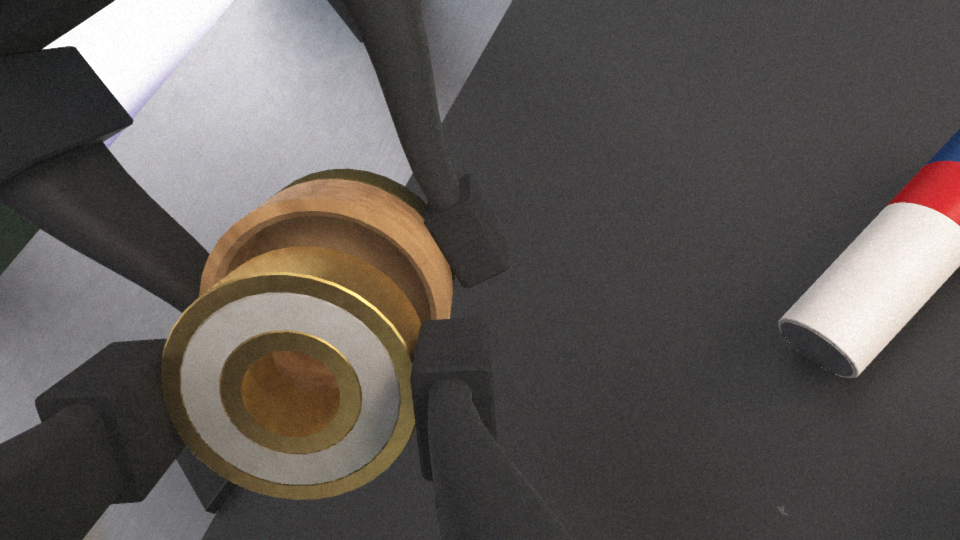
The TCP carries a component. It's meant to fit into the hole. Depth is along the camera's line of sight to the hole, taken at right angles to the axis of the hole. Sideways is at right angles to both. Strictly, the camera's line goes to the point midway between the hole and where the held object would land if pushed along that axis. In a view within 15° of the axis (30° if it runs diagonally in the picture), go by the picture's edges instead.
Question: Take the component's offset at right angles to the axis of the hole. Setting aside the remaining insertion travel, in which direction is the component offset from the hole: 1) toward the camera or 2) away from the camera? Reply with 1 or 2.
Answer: 2
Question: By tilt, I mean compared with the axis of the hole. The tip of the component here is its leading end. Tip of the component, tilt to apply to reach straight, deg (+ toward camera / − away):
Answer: 4°
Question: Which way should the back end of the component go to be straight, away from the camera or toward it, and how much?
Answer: Away from the camera, 4 degrees.
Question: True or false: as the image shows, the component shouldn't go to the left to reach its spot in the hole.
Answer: False
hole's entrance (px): (324, 319)
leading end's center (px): (315, 354)
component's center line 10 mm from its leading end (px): (297, 384)
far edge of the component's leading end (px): (268, 436)
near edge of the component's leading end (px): (366, 262)
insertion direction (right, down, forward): [0.01, -0.38, 0.93]
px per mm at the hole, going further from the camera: 4.9
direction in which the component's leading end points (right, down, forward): [-0.01, -0.31, 0.95]
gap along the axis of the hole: 8.6 mm
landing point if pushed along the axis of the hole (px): (328, 329)
